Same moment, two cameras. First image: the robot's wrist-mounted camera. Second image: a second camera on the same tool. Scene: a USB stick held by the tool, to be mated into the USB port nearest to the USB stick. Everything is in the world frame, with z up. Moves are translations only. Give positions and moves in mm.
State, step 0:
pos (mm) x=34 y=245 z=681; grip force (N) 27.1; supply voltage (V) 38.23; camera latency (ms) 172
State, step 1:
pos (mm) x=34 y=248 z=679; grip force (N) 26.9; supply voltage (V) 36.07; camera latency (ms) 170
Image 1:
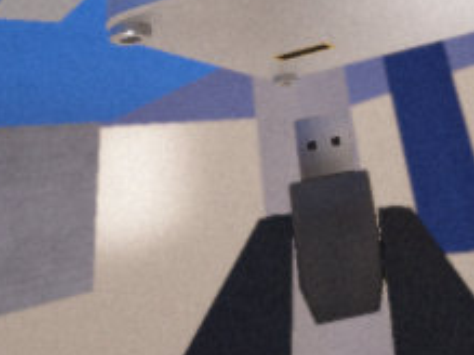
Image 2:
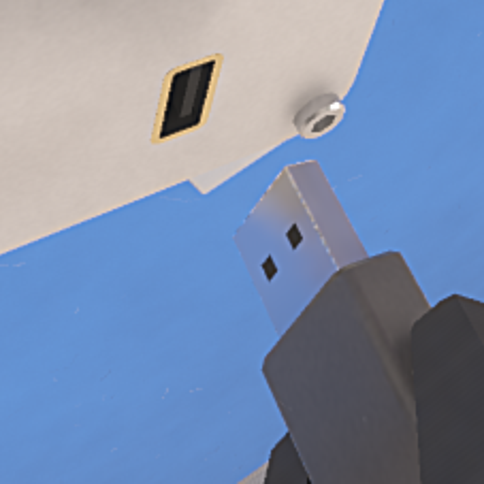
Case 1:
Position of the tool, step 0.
x=34 y=245 z=681
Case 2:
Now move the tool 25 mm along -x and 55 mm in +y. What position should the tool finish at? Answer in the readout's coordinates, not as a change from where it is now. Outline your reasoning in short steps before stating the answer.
Now at x=34 y=248 z=679
Move by x=-25 y=55 z=0
x: 34 - 25 = 9
y: 248 + 55 = 303
z: 679 + 0 = 679
=> x=9 y=303 z=679
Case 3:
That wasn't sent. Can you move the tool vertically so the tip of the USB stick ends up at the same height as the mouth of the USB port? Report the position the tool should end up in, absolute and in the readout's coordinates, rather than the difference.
x=34 y=248 z=665
